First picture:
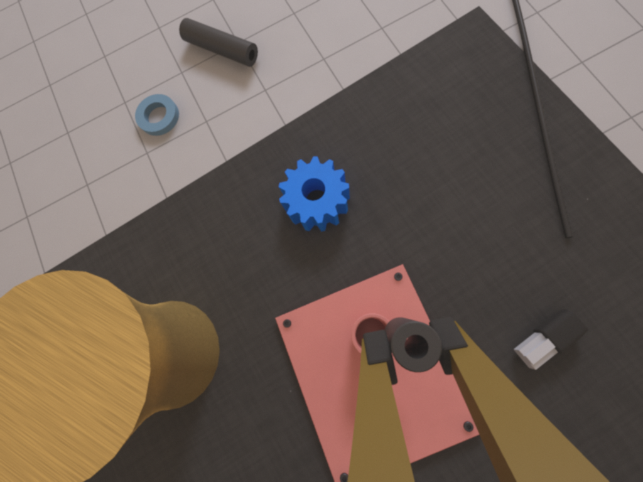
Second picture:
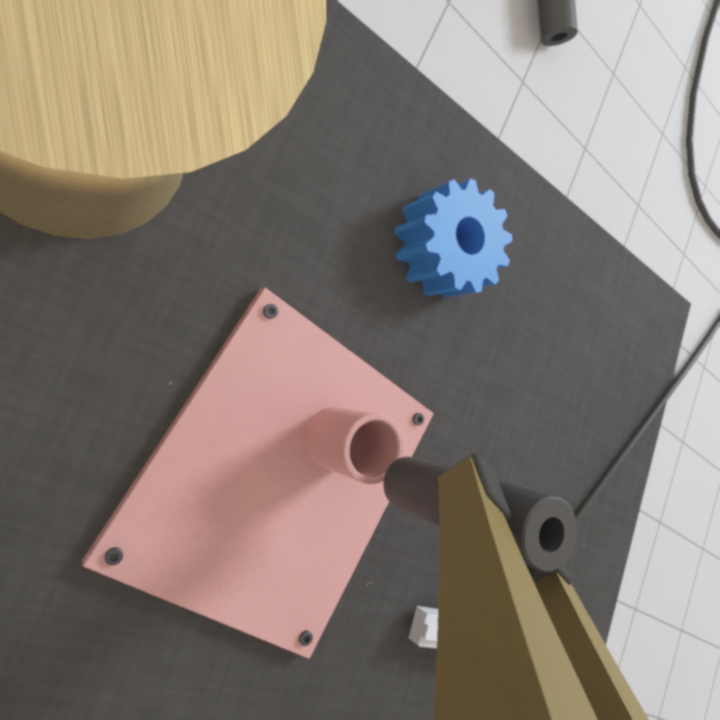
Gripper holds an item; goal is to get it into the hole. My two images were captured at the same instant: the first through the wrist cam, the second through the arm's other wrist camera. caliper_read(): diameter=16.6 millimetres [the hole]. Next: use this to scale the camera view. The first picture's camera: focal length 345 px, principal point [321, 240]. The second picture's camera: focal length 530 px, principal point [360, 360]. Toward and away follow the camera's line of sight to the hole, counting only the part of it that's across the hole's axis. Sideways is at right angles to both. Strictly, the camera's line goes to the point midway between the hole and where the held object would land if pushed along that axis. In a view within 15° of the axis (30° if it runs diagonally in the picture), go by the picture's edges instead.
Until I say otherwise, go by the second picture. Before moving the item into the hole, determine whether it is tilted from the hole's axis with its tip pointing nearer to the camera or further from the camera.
Further
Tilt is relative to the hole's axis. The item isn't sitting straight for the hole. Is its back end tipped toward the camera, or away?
Toward
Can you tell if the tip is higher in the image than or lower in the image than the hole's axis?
Lower
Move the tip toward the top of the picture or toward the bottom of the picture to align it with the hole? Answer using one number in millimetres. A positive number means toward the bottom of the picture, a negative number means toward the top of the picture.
-6.4
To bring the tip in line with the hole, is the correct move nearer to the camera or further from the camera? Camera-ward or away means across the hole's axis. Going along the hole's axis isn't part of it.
Nearer
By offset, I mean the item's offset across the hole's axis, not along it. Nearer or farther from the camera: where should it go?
nearer
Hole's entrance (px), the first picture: [373, 335]
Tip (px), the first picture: [400, 333]
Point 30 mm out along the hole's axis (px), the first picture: [376, 339]
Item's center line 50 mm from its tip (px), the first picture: [414, 344]
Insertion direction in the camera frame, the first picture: [0.10, 0.22, 0.97]
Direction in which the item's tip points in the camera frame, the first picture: [0.14, 0.19, 0.97]
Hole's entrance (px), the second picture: [375, 449]
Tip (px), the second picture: [405, 482]
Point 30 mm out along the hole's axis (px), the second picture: [438, 467]
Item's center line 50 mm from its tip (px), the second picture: [530, 527]
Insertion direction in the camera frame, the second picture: [-0.49, 0.00, 0.87]
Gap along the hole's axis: 4.0 mm
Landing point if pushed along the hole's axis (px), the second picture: [398, 479]
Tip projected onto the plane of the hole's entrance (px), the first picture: [399, 333]
